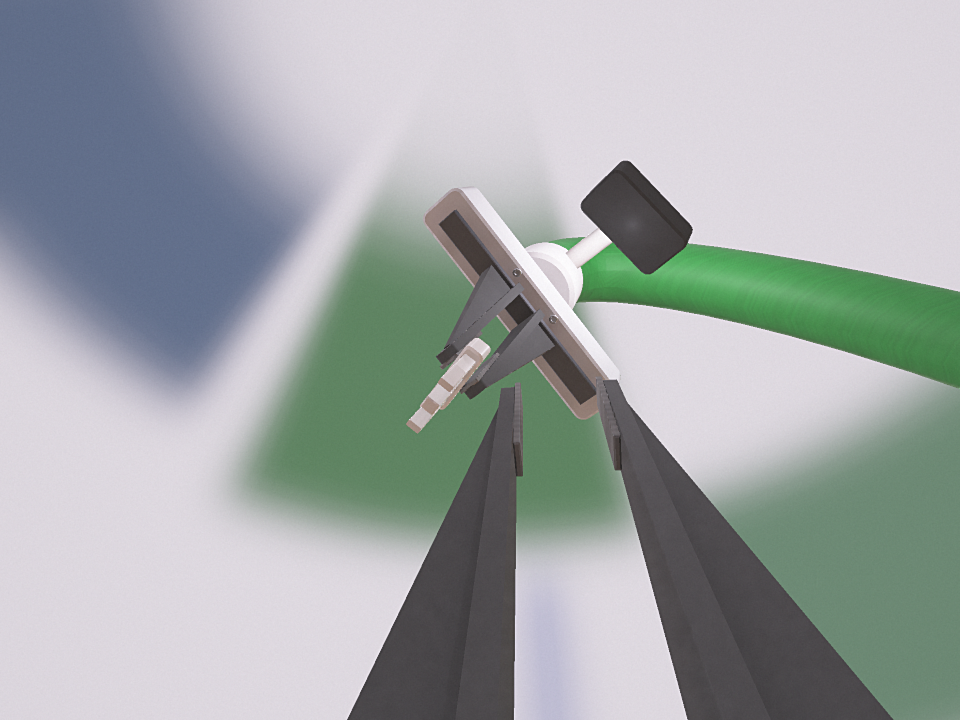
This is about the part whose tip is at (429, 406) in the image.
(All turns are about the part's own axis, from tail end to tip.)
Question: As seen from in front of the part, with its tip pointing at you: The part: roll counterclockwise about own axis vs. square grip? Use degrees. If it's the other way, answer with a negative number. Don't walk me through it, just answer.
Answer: +14.1
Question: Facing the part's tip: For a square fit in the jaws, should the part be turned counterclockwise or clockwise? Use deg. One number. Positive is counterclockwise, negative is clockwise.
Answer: -14.1
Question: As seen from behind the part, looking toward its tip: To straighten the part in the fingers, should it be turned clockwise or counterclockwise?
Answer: Counterclockwise
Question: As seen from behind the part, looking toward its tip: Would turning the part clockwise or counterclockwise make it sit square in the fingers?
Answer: Counterclockwise
